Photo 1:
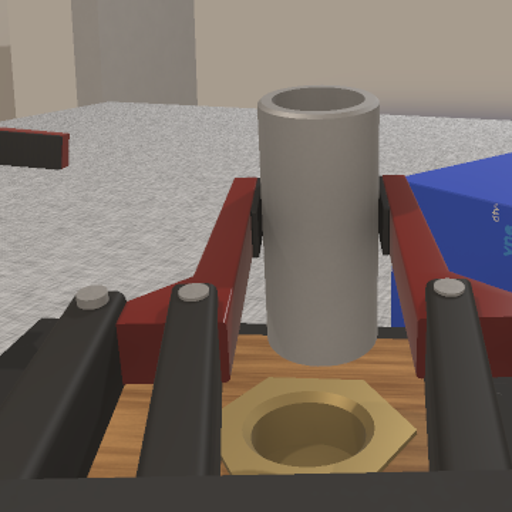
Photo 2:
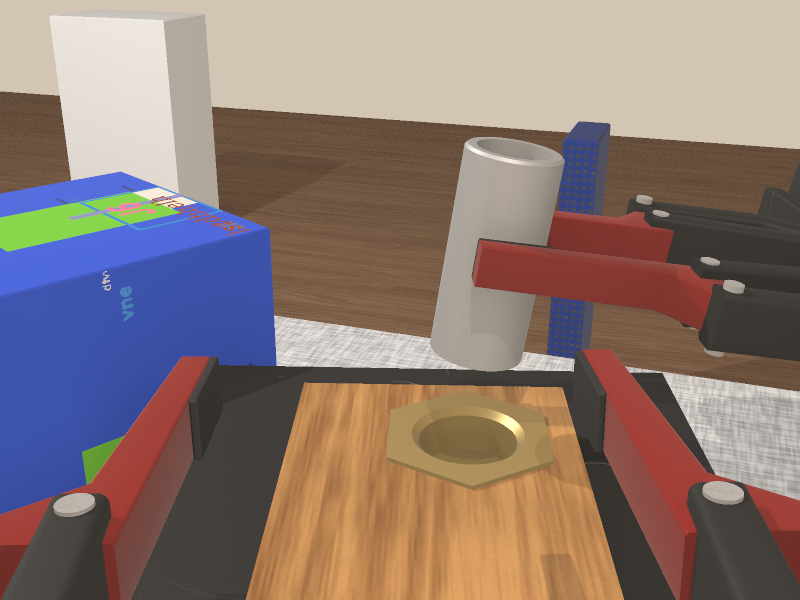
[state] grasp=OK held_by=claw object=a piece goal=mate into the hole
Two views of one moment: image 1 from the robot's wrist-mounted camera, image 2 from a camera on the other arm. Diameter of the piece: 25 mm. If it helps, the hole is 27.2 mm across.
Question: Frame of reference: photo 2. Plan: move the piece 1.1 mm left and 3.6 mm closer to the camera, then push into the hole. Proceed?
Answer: No. Swing the piece's back end 8 degrees left, pivoting on its tip. Then make that move, and slide it straight in.
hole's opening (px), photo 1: (308, 425)
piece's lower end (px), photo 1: (322, 332)
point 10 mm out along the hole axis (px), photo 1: (308, 386)
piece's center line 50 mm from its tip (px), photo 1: (318, 123)
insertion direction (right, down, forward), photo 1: [0.01, 0.99, 0.17]
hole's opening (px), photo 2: (468, 433)
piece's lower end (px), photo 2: (475, 349)
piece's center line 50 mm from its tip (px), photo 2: (511, 170)
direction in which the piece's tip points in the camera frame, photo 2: [-0.14, 0.91, 0.38]
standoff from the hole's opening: 24.1 mm
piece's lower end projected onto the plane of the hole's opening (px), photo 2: (472, 427)
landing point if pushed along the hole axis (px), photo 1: (322, 429)
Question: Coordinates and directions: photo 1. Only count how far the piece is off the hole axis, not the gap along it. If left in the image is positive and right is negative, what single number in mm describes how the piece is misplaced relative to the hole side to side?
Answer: -3.4 mm
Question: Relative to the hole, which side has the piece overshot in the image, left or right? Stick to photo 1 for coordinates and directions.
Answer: Right
